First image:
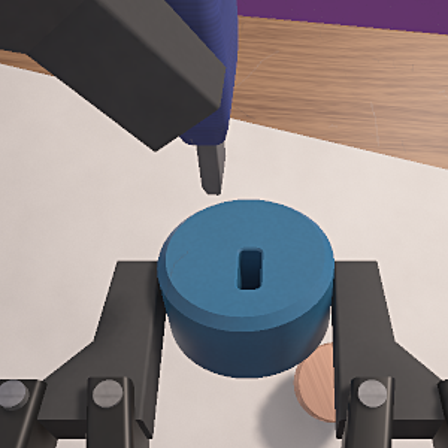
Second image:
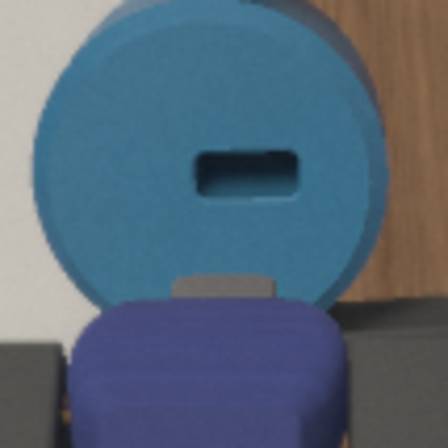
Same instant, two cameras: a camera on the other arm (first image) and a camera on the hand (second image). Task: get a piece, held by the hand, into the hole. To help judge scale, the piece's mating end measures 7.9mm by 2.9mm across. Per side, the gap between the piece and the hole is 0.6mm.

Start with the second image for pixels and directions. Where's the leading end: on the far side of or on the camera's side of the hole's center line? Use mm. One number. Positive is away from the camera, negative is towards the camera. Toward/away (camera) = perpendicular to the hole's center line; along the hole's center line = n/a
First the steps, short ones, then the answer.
The second image: leading end at x=227, y=287, hole at x=247, y=176
The first image: leading end at x=215, y=182, hole at x=249, y=268
Let g be the gap along the axis, d the offset away from the second image's camera, and s the offset to the right in the second image
s ≈ -0.1 mm
In the second image it looks 8.6 mm out along the axis: 0.25 g + 0.97 d = 8.6
In the first image it looks 13.1 mm out along the axis: 0.66 g + 0.22 d - 0.71 s = 13.1
Solving: g = 18.4 mm, d = 4.1 mm
=> 4.1

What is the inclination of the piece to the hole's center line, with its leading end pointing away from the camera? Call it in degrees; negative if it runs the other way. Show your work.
If it were straight, the piece would be seen about 18° from end-on
It's seen about 18° from end-on
Its rear end leans 18 - 18 = 0°
=> 0

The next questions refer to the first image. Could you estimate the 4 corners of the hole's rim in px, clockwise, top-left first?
x=238, y=248, x=261, y=248, x=260, y=288, x=236, y=288

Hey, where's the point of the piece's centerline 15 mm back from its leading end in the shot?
x=205, y=94

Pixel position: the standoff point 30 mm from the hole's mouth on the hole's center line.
x=238, y=119

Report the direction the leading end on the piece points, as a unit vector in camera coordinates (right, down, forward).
[0.00, 0.61, 0.79]

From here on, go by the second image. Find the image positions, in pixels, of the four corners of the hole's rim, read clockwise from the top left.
x=193, y=154, x=298, y=151, x=300, y=197, x=196, y=200

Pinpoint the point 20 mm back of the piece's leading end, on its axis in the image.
x=211, y=376

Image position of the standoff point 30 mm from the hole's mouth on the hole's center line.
x=229, y=280

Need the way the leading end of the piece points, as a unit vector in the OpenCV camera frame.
[0.02, -0.41, 0.91]

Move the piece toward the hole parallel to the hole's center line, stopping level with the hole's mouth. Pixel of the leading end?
x=237, y=224

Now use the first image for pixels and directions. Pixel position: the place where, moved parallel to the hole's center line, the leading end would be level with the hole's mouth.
x=225, y=263

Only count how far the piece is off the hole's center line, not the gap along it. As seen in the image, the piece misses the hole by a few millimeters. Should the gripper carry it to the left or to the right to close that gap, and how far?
To the right, 4.0 mm

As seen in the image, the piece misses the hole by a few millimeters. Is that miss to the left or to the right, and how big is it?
To the left, 4.0 mm

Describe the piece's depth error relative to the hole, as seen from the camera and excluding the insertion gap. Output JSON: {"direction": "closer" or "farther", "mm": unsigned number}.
{"direction": "farther", "mm": 1.5}

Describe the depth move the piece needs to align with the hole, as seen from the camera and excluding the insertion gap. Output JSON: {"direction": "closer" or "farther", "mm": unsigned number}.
{"direction": "closer", "mm": 1.5}
